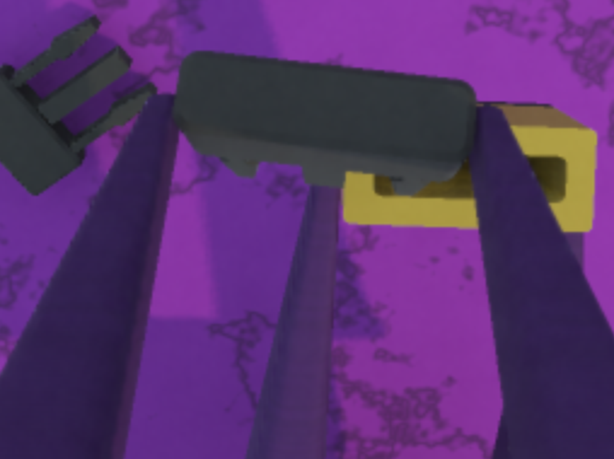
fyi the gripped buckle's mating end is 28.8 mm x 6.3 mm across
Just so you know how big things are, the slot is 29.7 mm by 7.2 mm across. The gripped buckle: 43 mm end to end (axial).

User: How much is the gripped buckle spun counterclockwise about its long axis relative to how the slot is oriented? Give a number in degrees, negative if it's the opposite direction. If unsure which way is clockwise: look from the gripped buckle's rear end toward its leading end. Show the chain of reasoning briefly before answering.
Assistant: Across its leading end, its midline runs from (238, 154) to (416, 175)
Matched to the slot, that would run from (237, 161) to (416, 168)
So it's rolled about 4° clockwise
Final answer: -4
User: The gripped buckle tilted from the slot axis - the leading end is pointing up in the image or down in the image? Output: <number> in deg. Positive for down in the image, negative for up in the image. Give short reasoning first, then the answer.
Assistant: Leading end at (327, 164)
30 mm back along its center line: (326, 126)
If it were straight, that would be at (327, 209)
The difference has a component of 80.5 px up in the image
At about 8.38 px/mm, that's 80.5 / 8.38 = 9.6 mm
Its rear end leans asin(9.6 / 30) = 19° that way, so its leading end points down in the image
Final answer: +19
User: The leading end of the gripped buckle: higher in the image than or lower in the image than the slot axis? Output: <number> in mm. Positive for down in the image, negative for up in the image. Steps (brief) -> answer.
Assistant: Leading end at (327, 164), slot at (470, 176)
Gap along the axis ≈ 9.0 mm
Pushed straight in, it lands at (327, 154)
Its miss has a component of 22.5 px up in the image
Scale that way ≈ 6.49 px/mm
Offset = 22.5 / 6.49 = 3.5 mm
Final answer: -3.5
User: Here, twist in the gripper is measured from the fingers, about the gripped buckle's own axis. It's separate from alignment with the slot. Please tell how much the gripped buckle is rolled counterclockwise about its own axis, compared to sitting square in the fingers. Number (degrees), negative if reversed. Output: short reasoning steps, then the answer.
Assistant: Across its leading end, its midline runs from (238, 154) to (416, 175)
Square in the fingers, that would run from (237, 162) to (416, 167)
So it's rolled about 5° clockwise
Final answer: -5
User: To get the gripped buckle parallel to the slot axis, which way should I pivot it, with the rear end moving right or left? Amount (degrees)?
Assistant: 0°
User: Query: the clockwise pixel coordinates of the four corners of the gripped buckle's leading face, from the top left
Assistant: (241, 133), (418, 153), (413, 196), (235, 176)
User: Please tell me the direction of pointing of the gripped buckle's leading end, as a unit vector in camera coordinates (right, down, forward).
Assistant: [-0.02, 0.30, 0.95]
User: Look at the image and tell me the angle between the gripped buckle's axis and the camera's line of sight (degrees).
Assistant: 9°
